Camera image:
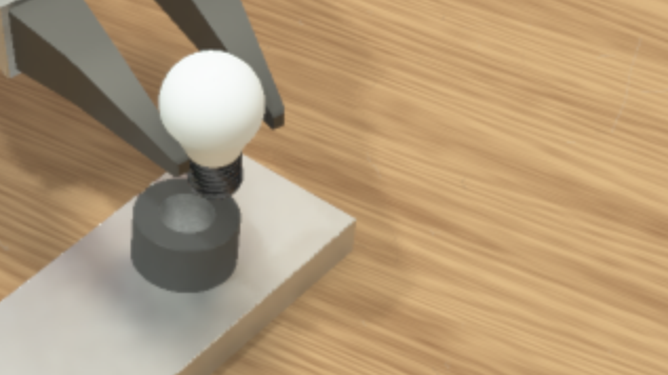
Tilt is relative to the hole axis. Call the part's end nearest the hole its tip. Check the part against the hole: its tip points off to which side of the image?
Right
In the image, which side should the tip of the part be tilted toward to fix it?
Left
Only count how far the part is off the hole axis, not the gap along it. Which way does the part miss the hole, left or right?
right
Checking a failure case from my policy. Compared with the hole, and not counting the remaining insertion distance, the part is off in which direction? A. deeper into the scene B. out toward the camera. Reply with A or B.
B
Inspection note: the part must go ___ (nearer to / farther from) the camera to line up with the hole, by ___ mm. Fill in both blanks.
Farther from, 19.0 mm
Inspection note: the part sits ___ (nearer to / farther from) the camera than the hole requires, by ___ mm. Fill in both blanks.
Nearer to, 19.0 mm
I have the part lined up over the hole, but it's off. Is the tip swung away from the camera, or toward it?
Away from the camera.
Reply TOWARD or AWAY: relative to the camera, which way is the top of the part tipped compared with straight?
TOWARD
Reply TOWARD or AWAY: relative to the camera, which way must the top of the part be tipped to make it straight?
AWAY
